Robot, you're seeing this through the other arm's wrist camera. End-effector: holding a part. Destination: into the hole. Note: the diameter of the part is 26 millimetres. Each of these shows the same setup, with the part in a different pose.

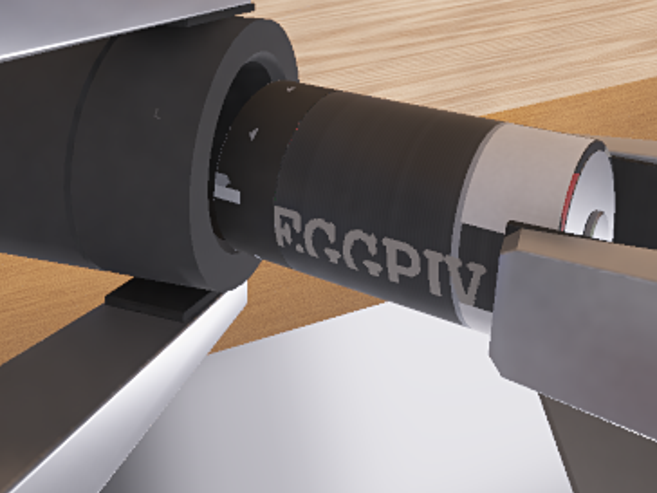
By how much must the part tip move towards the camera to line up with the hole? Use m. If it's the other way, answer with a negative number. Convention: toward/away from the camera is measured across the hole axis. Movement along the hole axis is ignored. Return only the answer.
-0.0020
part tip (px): (269, 164)
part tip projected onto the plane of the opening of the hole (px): (246, 161)
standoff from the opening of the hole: 0.0039 m

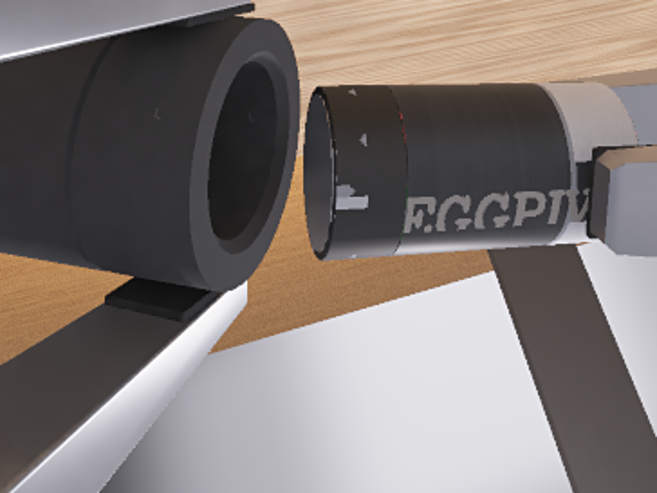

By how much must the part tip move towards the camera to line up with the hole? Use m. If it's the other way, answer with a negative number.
0.0015
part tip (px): (316, 170)
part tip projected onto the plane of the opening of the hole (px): (254, 162)
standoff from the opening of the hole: 0.0104 m

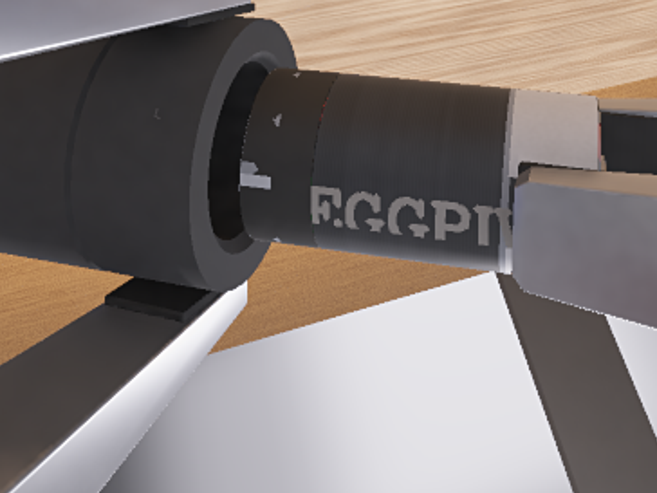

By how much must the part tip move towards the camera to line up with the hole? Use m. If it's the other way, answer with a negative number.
-0.0004
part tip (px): (268, 151)
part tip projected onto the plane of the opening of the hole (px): (252, 149)
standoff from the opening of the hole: 0.0027 m

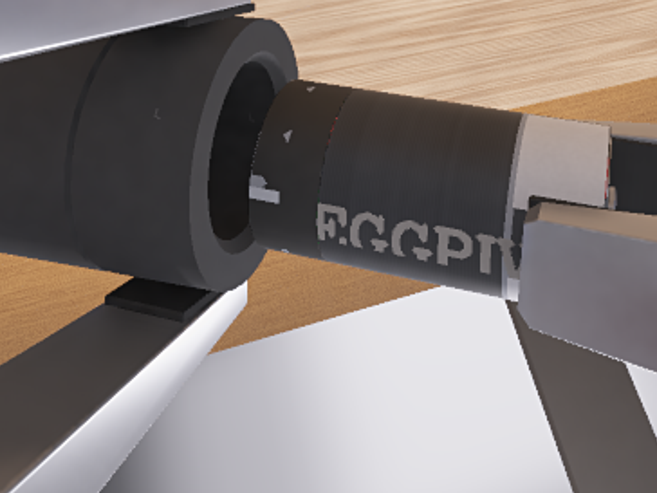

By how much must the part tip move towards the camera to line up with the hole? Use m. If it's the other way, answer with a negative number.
0.0025
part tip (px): (282, 161)
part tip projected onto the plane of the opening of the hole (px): (257, 158)
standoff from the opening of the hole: 0.0042 m

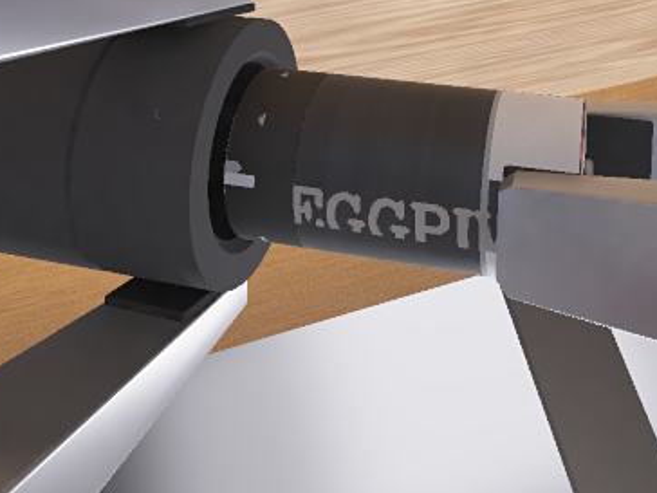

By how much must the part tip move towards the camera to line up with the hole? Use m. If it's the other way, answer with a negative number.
0.0000
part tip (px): (258, 150)
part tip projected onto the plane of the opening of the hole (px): (253, 149)
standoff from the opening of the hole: 0.0009 m
